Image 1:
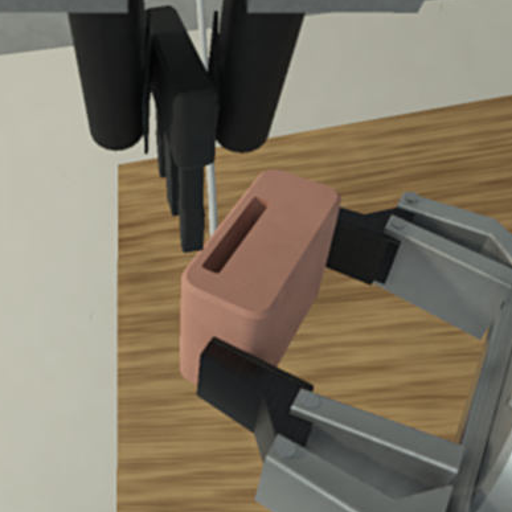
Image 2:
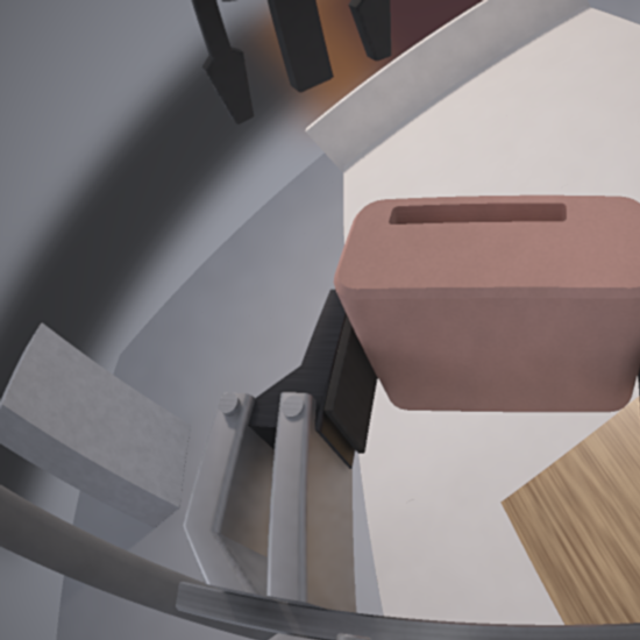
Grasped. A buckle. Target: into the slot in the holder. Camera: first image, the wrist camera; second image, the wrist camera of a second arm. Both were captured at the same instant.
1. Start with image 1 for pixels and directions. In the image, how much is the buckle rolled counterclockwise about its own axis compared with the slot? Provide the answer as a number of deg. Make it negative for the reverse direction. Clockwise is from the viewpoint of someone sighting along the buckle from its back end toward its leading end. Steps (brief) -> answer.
Across its leading end, its midline runs from [169, 208] to [189, 205]
Matched to the slot, that would run from [170, 204] to [188, 210]
So it's rolled about 42° counterclockwise
Answer: 42
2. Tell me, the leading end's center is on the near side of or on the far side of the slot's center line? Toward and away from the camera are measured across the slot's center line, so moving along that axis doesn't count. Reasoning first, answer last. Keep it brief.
Image 1: leading end at [179, 207], slot at [237, 232]
Image 2: leading end at [312, 83], slot at [476, 212]
Let g be the gap along the axis, d the offset away from image 1's camera, and s the offset to the right in image 1
s ≈ -15.6 mm
In image 1 it looks 4.7 mm out along the axis: 0.72 g + 0.69 d + 0.04 s = 4.7
In image 2 it looks -26.3 mm across the axis (right is positive): 0.97 d + 0.26 s = -26.3
Solving: g = 29.4 mm, d = -22.9 mm
Answer: Near side
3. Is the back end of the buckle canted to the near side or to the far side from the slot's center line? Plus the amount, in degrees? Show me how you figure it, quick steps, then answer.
Leading end at [179, 207]
30 mm back along its center line: [176, 98]
If it were straight, that would be at [180, 99]
The difference has a component of 1.0 px to the far side
At about 2.63 px/mm, that's 1.0 / 2.63 = 0.4 mm
Its back end leans asin(0.4 / 30) = 1° that way, so its leading end points to the near side
Answer: Far side, 1°
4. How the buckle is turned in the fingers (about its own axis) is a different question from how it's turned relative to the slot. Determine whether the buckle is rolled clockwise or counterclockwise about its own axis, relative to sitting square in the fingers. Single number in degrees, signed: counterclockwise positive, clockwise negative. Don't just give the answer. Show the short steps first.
Across its leading end, its midline runs from [169, 208] to [189, 205]
Square in the fingers, that would run from [169, 207] to [189, 207]
So it's rolled about 12° counterclockwise
Answer: 12
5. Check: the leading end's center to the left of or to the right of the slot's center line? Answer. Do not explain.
Left
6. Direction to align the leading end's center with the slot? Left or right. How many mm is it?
Right, 15.6 mm
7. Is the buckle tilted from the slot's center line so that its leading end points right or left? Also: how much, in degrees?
Right, 2°
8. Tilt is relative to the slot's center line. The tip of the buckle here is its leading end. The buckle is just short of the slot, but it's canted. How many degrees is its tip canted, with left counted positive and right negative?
-2°
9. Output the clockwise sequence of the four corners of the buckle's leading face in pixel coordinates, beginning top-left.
[157, 170], [176, 167], [204, 250], [183, 253]
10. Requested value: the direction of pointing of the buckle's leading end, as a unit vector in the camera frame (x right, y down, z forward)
[0.08, 0.74, 0.67]
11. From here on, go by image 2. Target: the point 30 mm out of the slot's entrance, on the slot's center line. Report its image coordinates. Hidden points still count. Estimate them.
[460, 77]
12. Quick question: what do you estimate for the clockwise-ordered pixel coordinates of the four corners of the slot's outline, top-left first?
[393, 206], [566, 202], [566, 221], [387, 225]
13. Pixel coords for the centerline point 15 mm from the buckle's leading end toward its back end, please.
[293, 7]
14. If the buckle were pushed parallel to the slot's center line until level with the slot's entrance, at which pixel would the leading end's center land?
[350, 204]
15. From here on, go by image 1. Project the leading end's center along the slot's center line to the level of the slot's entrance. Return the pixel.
[178, 288]
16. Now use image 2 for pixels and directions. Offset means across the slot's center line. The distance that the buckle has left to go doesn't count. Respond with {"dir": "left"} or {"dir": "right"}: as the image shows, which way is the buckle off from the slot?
{"dir": "left"}
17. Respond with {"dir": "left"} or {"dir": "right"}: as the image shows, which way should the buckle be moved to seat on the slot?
{"dir": "right"}
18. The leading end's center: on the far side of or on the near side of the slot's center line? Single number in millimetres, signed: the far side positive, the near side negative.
13.0
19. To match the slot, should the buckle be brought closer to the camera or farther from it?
Closer
